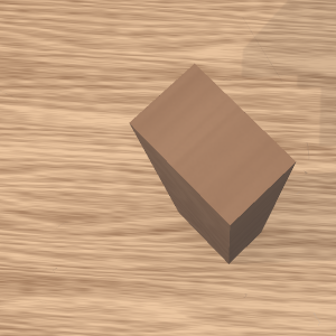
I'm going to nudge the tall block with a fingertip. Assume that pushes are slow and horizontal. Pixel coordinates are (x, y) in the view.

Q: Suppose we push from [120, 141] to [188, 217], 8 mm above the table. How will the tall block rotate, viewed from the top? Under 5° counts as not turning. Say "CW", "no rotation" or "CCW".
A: CCW
